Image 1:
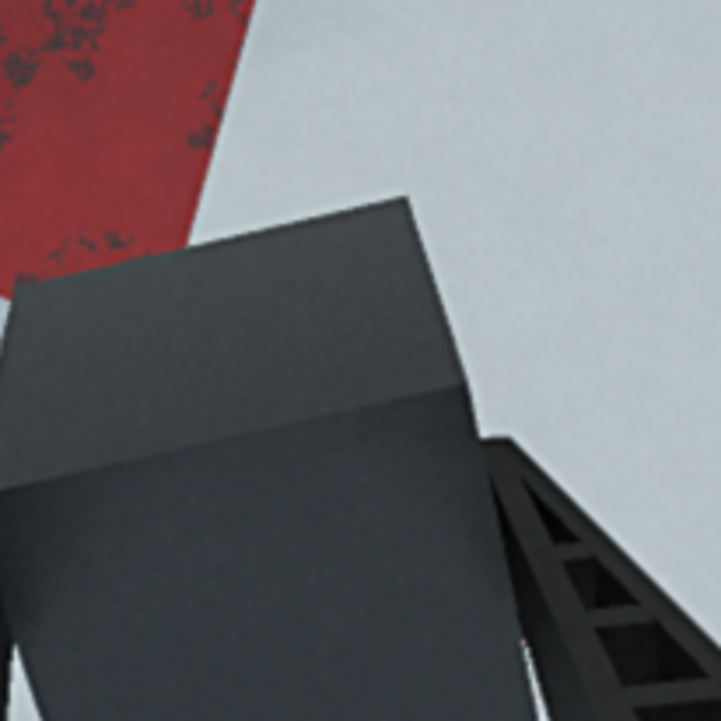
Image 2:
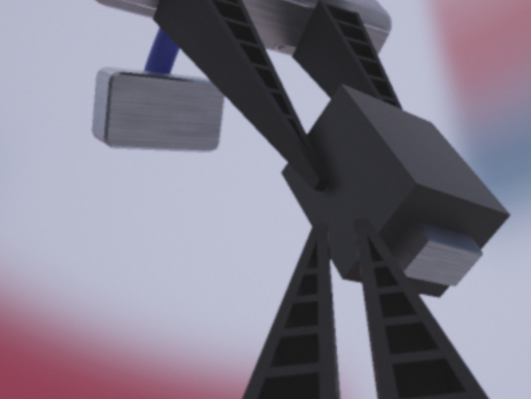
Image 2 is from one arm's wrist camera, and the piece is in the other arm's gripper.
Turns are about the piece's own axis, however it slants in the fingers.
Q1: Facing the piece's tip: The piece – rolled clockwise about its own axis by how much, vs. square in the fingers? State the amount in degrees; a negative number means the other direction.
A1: 8

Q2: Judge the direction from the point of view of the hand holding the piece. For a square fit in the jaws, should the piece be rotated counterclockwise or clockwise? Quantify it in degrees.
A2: Clockwise, 8°

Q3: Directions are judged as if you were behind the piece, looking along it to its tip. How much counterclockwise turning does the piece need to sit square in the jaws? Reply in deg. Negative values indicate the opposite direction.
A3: -8

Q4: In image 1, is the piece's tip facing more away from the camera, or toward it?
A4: Away

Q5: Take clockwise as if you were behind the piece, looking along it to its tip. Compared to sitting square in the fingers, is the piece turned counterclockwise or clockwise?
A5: Counterclockwise
